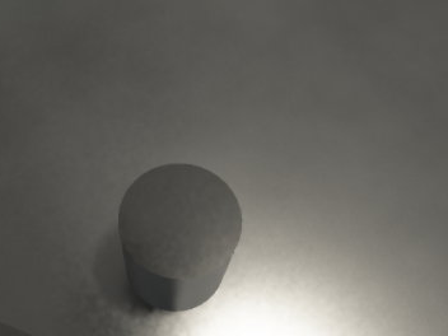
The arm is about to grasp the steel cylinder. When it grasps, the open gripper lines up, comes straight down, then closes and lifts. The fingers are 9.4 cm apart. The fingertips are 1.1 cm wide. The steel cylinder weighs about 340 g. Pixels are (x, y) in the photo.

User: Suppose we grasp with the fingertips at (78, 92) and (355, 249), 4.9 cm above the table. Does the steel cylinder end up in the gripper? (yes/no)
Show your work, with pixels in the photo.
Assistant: Way in: clear.
Between the pads: nothing. They close 0.8 cm short of it.
Answer: no
